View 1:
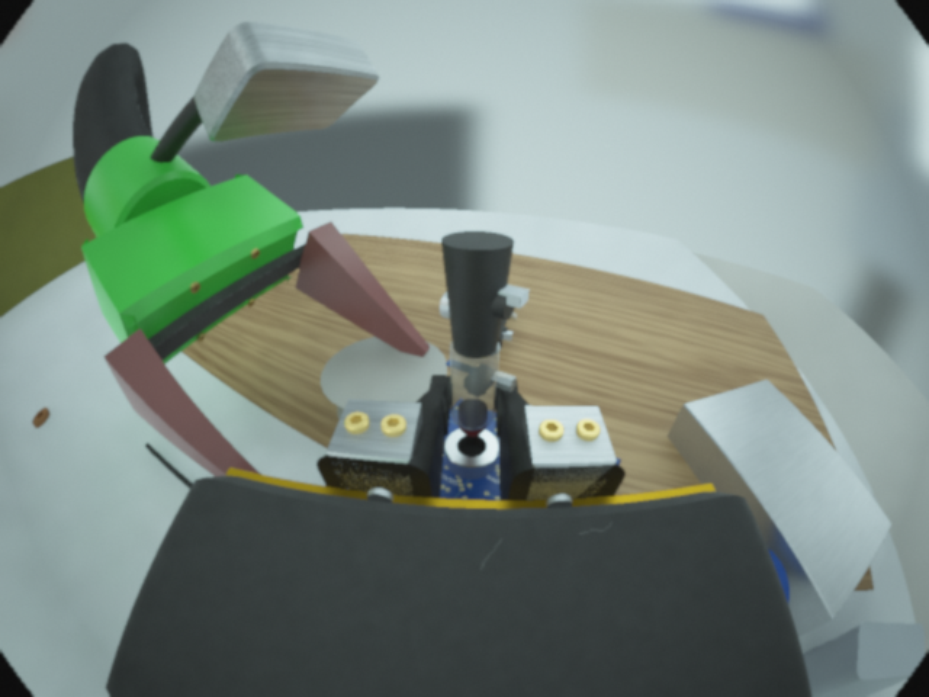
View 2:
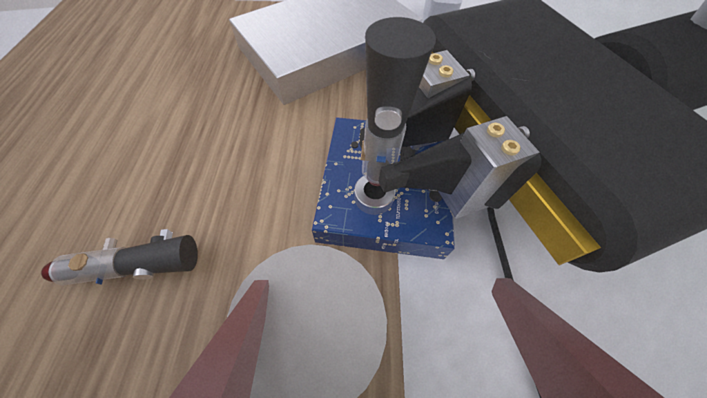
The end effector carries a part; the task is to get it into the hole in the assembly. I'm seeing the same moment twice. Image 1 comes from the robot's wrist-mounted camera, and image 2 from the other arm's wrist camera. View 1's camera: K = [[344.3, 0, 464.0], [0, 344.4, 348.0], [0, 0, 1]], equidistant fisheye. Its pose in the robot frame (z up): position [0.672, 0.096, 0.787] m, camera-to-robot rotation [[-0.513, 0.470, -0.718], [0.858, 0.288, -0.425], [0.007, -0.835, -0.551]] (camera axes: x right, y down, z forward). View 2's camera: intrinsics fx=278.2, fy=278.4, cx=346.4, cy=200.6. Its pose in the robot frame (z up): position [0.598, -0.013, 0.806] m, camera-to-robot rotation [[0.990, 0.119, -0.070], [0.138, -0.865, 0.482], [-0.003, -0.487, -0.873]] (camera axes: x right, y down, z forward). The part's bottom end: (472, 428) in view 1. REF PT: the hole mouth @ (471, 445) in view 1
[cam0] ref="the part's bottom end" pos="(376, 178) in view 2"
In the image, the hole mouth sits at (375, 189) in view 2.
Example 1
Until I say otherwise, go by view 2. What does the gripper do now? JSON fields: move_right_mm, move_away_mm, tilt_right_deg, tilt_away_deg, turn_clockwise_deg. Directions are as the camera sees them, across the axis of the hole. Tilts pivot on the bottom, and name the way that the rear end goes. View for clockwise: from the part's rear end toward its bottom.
{"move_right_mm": 0.0, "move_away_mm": 0.0, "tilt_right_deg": 0, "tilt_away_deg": 0, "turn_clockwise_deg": 0}
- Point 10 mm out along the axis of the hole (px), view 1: (472, 426)
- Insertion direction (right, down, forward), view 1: [-0.01, 0.83, 0.55]
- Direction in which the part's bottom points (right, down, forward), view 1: [-0.01, 0.83, 0.55]
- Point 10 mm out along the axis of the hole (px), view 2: (376, 177)
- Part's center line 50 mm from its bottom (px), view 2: (392, 82)
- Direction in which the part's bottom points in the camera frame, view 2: [0.00, 0.49, 0.87]
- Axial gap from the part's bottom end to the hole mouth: 9.1 mm
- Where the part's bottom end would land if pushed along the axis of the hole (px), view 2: (375, 189)
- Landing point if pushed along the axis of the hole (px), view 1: (471, 445)
